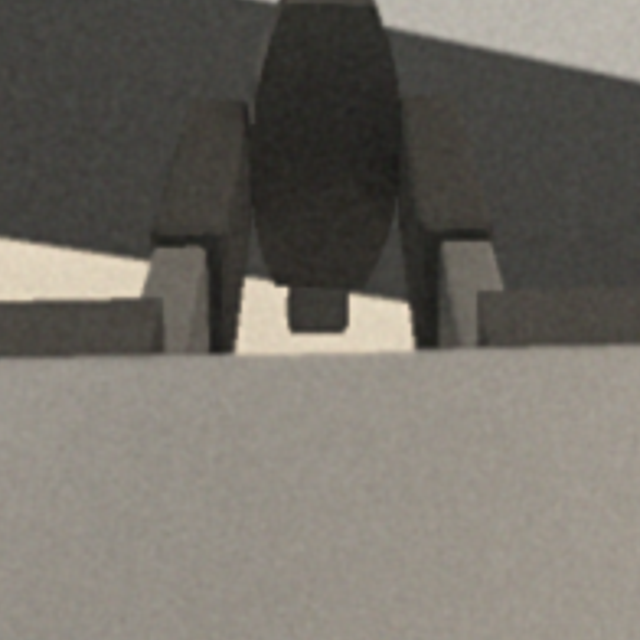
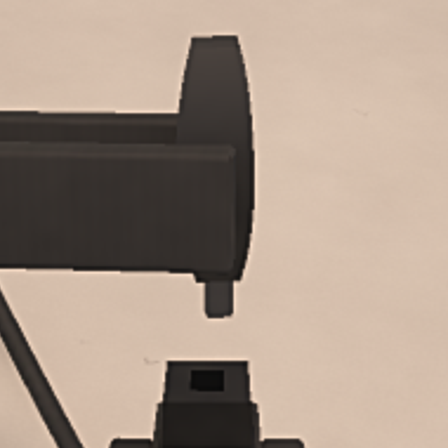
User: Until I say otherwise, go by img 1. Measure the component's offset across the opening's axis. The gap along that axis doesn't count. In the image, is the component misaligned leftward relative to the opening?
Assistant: No

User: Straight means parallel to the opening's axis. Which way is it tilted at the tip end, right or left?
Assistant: left

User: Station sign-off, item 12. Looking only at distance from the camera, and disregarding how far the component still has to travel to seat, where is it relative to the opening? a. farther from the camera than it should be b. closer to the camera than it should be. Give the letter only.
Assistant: a

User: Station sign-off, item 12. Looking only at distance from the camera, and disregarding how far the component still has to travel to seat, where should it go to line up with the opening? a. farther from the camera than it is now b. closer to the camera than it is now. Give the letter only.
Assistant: b
